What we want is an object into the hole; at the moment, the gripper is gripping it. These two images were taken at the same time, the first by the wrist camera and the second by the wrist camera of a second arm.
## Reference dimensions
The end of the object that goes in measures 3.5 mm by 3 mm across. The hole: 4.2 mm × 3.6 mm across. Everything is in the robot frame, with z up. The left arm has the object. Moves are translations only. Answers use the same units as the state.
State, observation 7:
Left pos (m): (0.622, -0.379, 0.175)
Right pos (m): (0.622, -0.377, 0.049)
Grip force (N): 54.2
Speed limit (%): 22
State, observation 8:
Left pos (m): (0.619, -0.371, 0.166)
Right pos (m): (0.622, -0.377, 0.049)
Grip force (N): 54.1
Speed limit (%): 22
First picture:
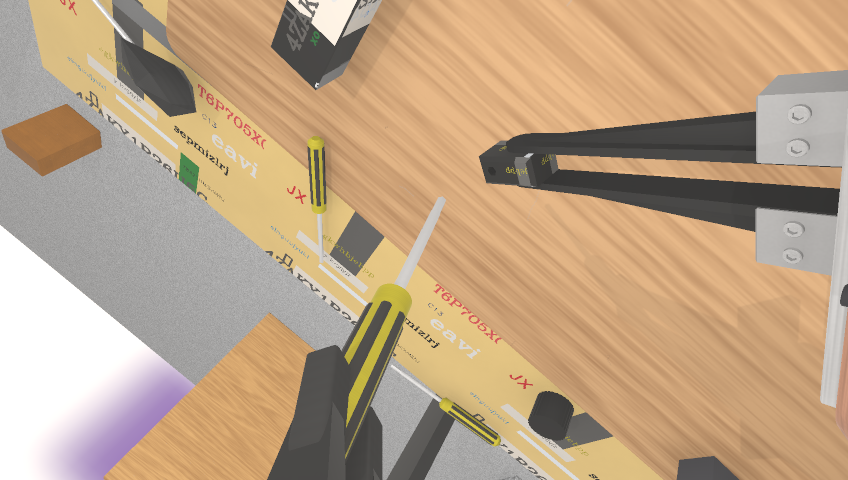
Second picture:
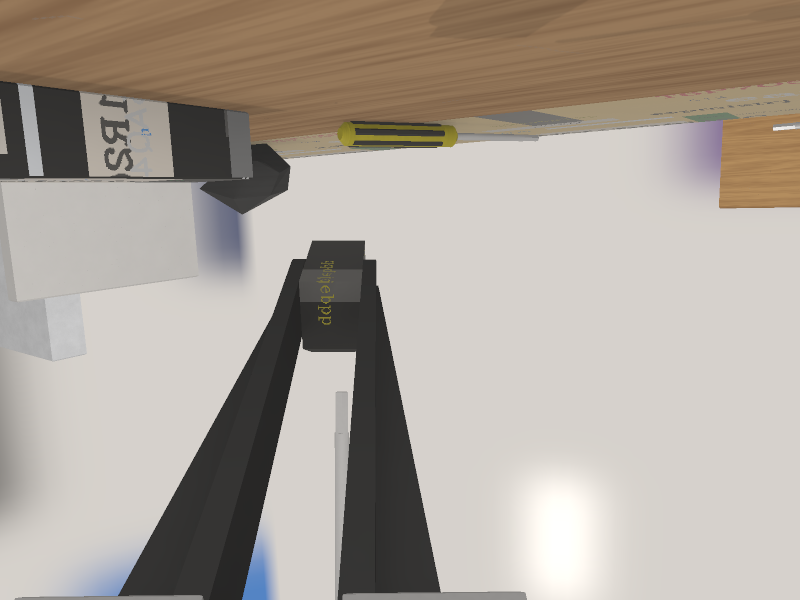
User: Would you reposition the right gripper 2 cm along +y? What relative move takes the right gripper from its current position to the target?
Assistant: (0.000, 0.020, 0.000)
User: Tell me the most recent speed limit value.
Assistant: 22%
